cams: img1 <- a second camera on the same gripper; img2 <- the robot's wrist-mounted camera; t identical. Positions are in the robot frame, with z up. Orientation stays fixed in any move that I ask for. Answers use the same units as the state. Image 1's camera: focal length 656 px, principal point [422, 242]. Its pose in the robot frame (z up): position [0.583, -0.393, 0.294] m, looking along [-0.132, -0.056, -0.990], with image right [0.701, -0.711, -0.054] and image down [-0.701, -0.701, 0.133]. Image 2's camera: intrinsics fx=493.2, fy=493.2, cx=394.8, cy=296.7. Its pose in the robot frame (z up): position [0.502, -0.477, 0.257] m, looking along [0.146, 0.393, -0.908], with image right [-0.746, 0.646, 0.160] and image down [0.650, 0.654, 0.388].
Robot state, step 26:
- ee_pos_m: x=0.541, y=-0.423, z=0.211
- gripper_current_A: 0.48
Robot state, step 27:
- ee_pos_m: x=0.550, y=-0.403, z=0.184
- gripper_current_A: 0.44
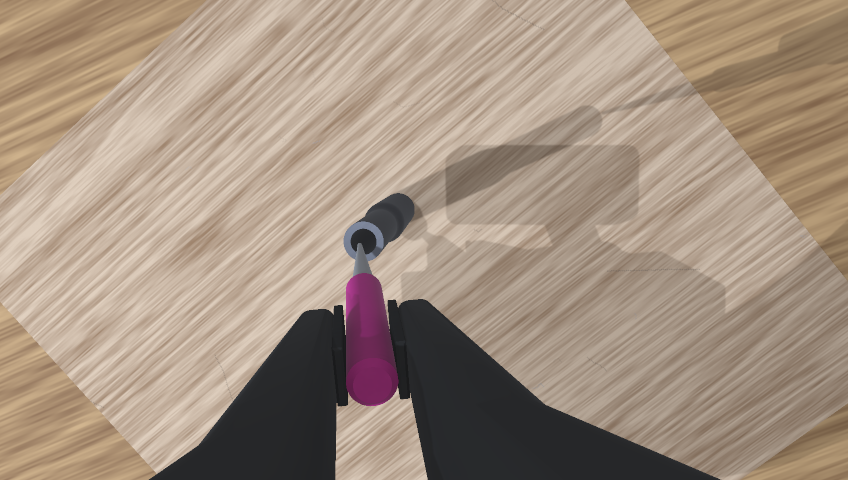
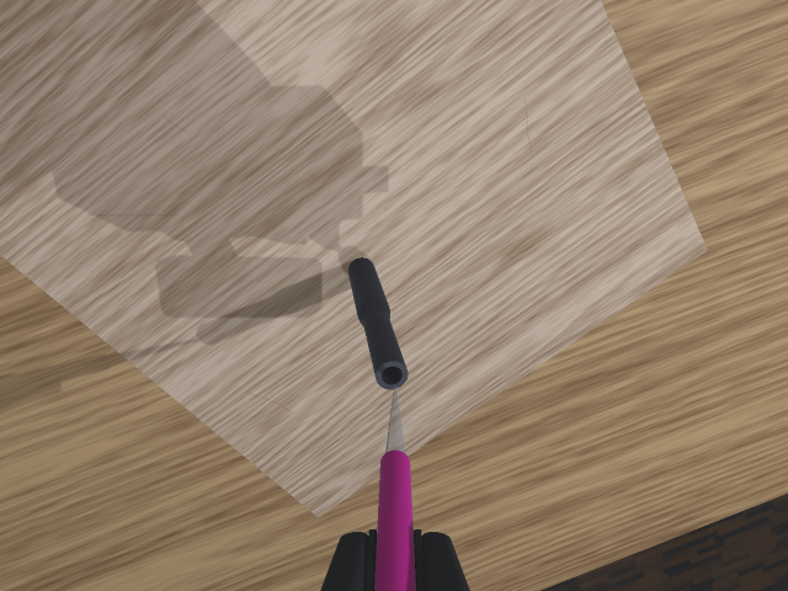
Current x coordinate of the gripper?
0.550
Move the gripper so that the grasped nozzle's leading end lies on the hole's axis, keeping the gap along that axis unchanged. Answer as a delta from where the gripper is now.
x=0.000, y=0.000, z=0.000
